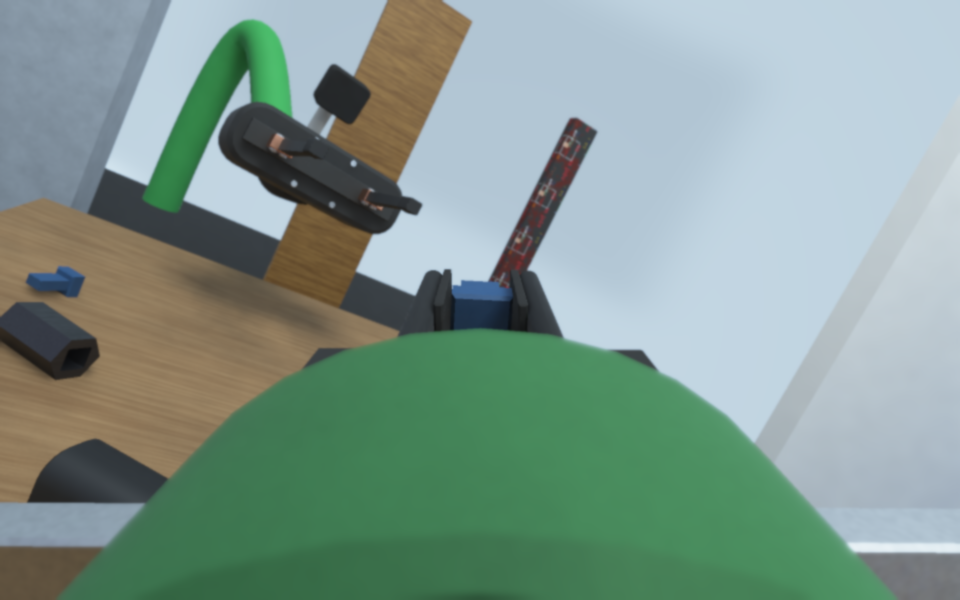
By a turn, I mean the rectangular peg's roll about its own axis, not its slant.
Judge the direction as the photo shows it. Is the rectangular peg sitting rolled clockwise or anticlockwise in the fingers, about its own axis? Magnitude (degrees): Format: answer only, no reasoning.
3° clockwise

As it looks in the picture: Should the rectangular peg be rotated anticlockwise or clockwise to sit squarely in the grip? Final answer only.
Anticlockwise
